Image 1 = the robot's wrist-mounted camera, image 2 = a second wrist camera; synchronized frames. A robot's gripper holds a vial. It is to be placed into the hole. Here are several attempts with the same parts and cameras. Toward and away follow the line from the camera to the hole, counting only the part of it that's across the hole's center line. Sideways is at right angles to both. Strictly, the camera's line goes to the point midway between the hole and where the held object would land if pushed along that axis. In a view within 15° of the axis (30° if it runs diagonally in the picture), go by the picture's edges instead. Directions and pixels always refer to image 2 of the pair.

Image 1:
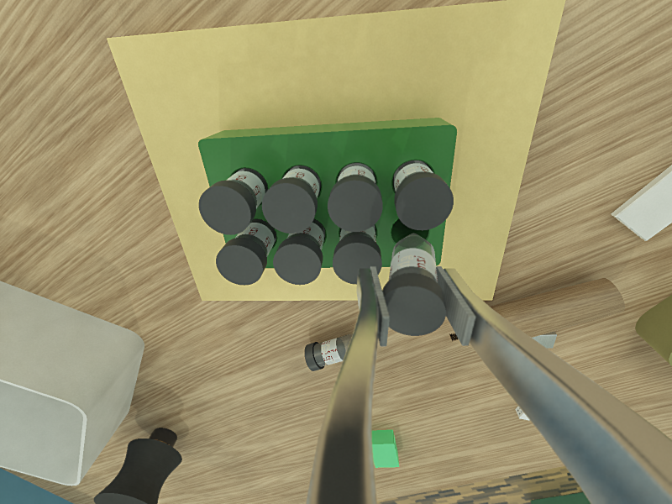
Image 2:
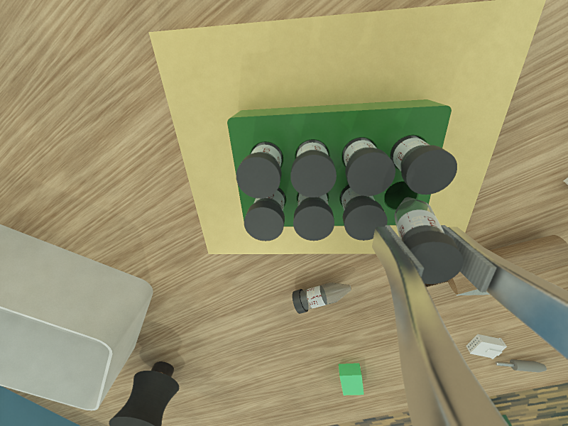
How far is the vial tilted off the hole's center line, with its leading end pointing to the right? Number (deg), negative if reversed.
7
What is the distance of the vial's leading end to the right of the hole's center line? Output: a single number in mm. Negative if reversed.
1.5
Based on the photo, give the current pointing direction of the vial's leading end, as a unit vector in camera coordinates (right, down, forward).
[0.22, -0.50, 0.83]

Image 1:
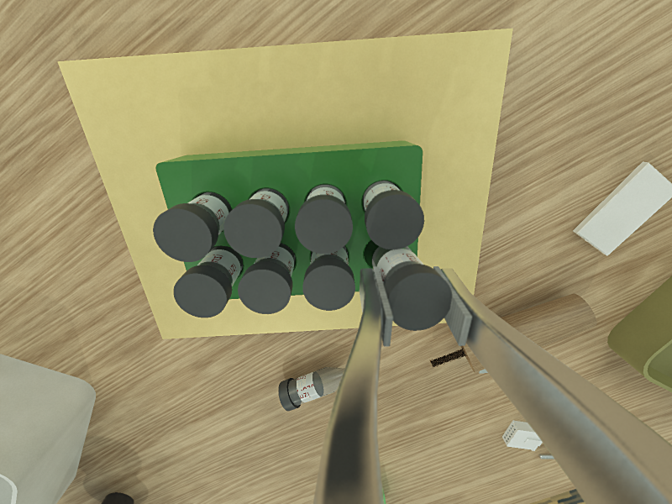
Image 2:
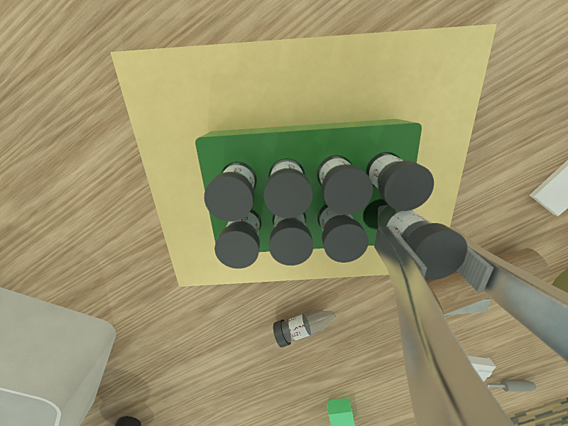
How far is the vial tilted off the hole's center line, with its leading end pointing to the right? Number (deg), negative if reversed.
-5
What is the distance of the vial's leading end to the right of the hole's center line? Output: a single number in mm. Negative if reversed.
2.6
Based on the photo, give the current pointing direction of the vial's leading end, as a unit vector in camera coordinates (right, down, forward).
[-0.07, -0.35, 0.93]

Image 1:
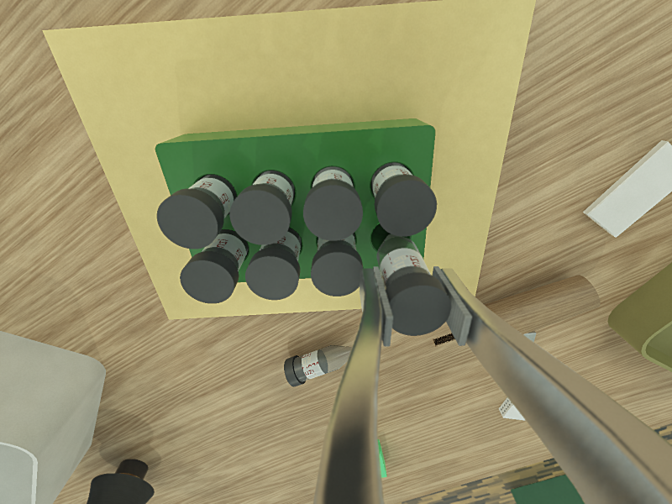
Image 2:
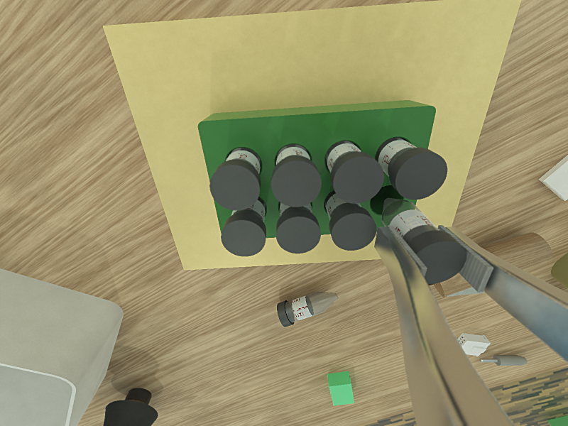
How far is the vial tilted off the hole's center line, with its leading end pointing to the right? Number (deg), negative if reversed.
0
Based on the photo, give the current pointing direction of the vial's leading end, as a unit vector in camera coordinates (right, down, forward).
[-0.01, -0.49, 0.87]
